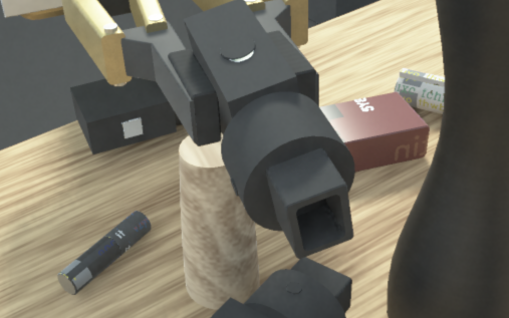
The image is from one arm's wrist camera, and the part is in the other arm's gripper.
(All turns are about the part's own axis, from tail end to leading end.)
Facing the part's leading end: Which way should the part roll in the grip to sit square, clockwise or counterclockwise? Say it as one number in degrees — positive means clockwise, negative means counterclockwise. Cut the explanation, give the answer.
11
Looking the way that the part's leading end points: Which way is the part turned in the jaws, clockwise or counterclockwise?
clockwise
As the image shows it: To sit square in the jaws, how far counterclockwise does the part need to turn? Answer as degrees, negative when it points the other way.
-11
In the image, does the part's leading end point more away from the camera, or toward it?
toward
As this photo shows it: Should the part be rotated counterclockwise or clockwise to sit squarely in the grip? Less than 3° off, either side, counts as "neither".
clockwise
